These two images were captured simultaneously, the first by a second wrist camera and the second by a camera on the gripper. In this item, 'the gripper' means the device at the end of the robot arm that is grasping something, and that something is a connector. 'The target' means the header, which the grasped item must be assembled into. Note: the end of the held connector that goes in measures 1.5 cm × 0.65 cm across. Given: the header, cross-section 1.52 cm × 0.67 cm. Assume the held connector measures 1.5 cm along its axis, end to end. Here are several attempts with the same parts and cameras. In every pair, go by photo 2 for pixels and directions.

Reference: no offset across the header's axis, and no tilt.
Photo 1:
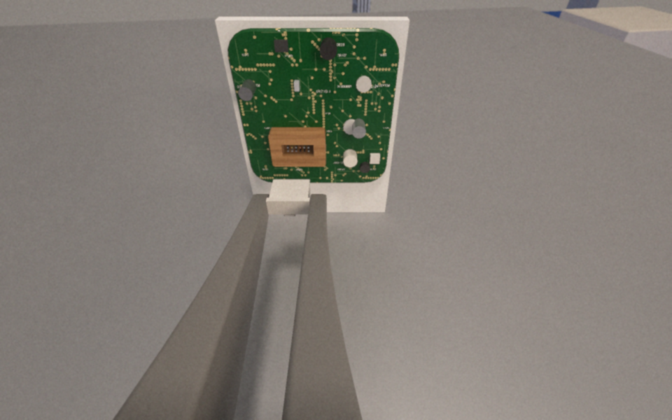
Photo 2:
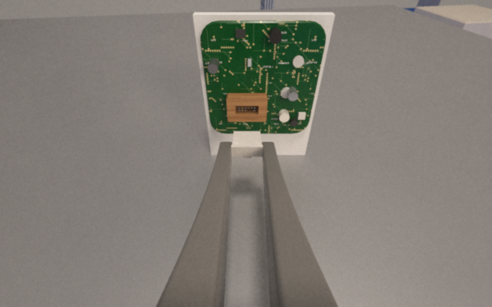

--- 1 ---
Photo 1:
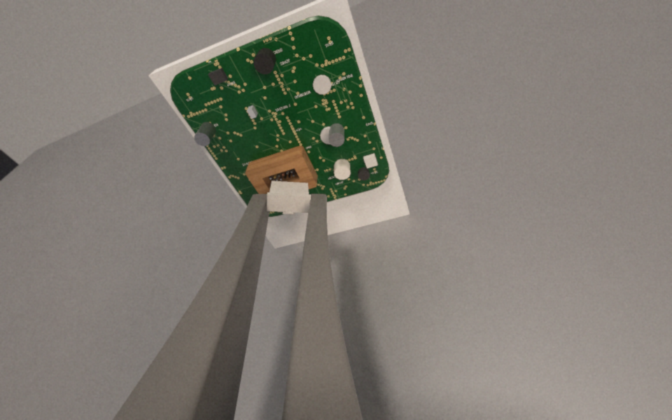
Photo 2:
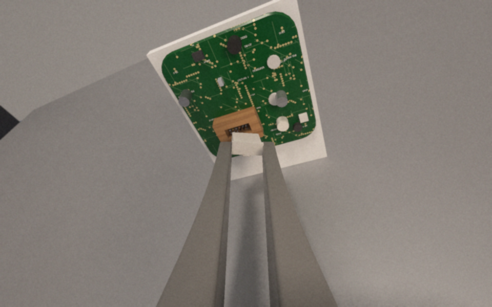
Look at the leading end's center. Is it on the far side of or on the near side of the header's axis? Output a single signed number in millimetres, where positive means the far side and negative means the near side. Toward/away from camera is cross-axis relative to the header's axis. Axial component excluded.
1.6
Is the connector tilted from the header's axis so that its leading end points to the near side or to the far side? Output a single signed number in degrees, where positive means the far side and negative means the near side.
14
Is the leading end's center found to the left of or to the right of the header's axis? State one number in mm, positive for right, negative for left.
3.8
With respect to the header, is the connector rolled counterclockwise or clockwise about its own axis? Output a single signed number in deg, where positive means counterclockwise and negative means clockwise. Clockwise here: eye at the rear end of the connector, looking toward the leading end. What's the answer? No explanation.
-27
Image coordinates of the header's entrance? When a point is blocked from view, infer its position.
[238, 131]
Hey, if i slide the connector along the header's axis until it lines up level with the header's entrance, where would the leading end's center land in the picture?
[244, 133]
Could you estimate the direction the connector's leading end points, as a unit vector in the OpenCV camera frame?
[-0.10, -0.46, 0.88]
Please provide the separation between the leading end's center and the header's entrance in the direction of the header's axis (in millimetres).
4.4

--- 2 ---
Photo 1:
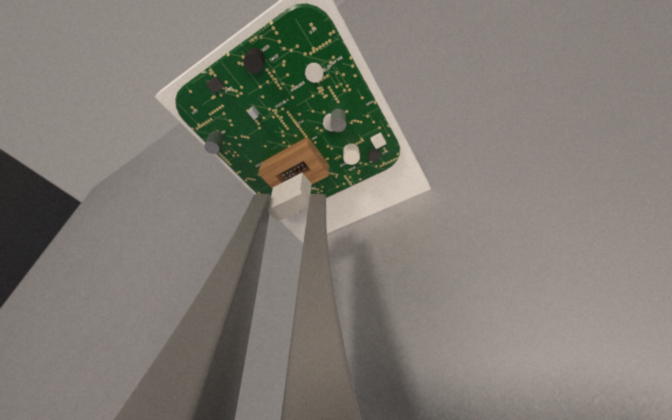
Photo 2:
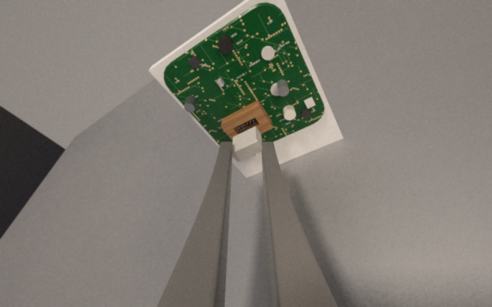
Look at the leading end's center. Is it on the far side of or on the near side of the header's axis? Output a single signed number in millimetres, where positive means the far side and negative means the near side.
0.0
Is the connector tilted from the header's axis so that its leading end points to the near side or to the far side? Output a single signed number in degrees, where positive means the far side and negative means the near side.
0
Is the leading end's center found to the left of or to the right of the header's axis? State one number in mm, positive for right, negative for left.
0.0
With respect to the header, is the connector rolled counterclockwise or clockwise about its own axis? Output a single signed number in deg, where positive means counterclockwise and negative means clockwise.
0
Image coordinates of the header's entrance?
[246, 127]
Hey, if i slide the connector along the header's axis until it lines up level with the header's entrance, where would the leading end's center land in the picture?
[246, 127]
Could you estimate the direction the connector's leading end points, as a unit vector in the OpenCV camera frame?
[-0.01, -0.68, 0.74]
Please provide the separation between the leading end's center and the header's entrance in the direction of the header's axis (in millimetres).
7.9

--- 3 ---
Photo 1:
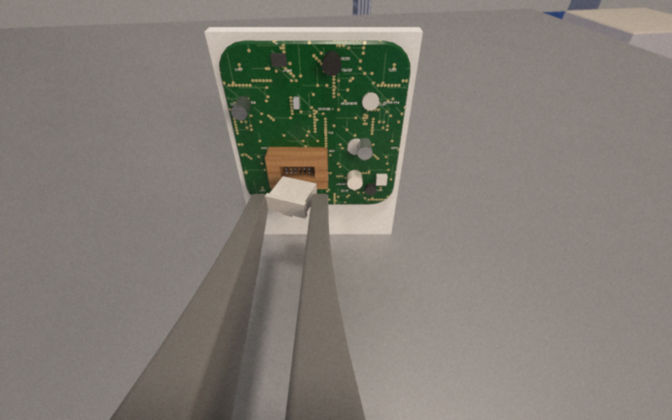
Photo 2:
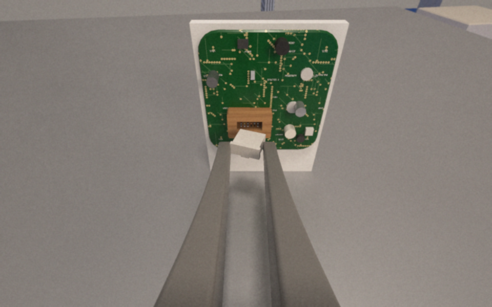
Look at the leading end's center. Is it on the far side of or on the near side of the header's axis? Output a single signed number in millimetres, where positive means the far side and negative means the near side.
0.4
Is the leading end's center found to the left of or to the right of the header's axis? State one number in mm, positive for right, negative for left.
1.9
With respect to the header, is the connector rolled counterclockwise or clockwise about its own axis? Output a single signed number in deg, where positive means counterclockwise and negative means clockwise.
0
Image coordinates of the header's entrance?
[249, 126]
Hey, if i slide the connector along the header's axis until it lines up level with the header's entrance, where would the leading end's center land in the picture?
[252, 127]
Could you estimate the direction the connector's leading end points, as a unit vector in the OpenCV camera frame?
[0.33, -0.64, 0.70]
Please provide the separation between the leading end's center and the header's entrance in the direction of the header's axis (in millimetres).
8.5

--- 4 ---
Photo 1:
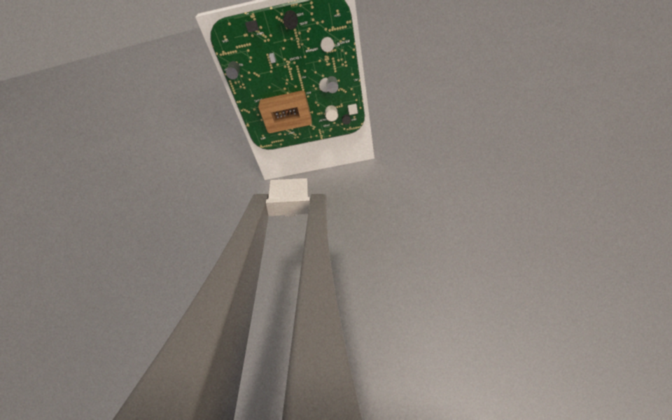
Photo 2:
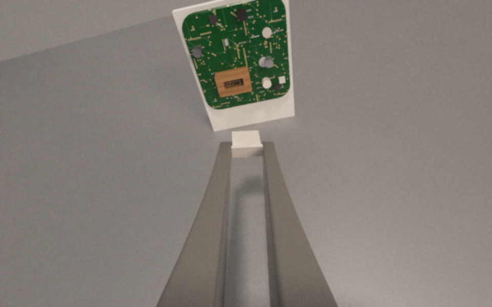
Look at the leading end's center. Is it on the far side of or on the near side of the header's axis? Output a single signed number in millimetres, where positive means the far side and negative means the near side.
-1.6
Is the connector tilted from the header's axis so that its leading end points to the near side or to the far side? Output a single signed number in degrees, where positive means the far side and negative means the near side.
0
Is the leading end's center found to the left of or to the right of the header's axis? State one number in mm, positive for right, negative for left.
3.9
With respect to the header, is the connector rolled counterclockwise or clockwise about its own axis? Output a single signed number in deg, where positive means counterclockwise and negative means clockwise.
-10
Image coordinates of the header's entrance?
[233, 84]
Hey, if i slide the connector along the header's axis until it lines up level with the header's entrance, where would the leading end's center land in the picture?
[238, 81]
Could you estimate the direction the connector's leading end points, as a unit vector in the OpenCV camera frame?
[-0.08, -0.69, 0.72]
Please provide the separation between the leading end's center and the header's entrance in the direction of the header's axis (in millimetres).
65.1
